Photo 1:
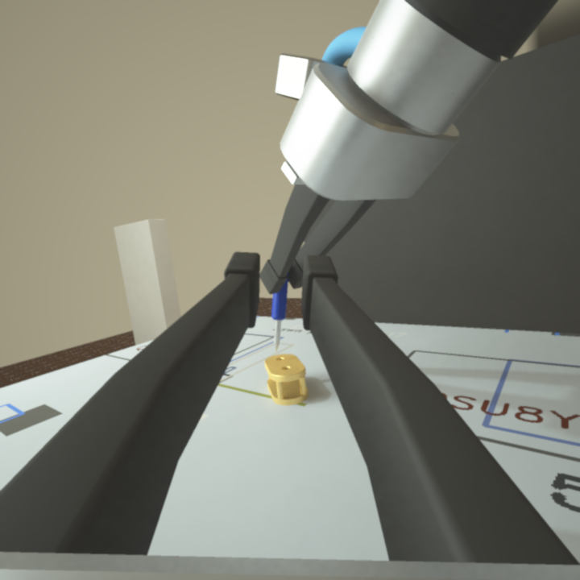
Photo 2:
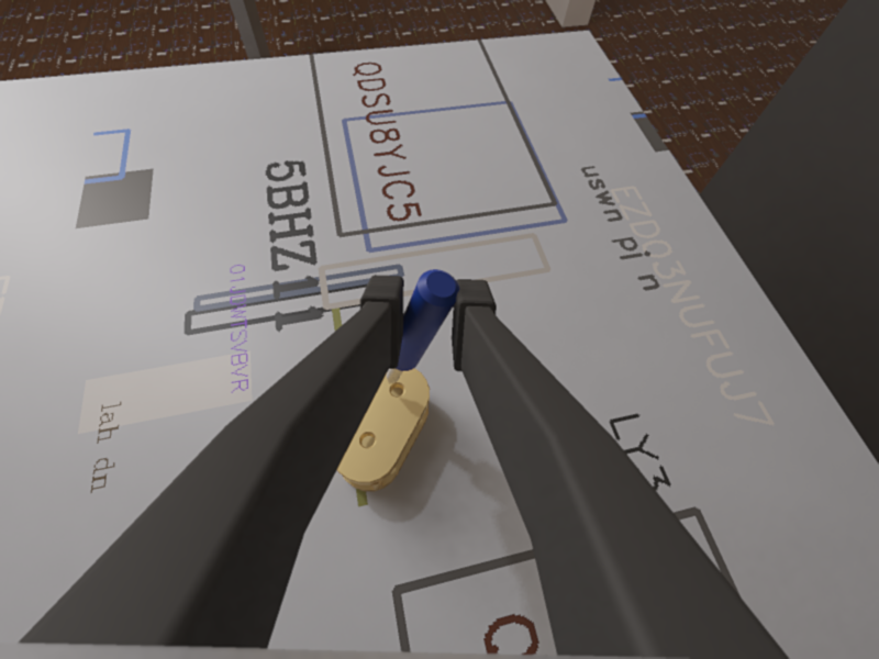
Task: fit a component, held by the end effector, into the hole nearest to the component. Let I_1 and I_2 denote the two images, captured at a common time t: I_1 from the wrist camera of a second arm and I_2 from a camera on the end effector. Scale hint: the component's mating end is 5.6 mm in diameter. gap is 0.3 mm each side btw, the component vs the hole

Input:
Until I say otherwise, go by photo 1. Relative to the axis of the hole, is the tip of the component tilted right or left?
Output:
Left

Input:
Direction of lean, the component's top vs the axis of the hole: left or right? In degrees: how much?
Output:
Right, 11 deg

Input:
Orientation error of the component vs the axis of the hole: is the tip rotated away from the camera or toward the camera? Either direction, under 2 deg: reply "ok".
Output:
Toward

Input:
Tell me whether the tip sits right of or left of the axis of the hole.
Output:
Left

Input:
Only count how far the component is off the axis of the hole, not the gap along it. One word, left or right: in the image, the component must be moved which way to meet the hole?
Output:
right

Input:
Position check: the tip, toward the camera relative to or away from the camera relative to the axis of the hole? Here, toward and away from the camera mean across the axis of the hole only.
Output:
Toward
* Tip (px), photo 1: (276, 351)
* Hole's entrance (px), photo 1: (279, 358)
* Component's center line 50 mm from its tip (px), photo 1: (280, 295)
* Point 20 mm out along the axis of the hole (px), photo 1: (277, 337)
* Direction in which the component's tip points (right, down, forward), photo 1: [-0.07, 1.00, 0.01]
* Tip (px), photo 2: (389, 383)
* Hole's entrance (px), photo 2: (397, 389)
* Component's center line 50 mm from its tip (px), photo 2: (415, 333)
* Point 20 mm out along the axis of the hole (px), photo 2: (395, 372)
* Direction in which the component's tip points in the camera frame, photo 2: [-0.27, 0.45, 0.85]
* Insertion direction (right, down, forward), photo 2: [-0.04, 0.47, 0.88]
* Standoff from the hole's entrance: 8 mm
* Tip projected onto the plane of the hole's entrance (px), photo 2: (390, 389)
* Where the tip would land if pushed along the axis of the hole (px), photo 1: (277, 359)
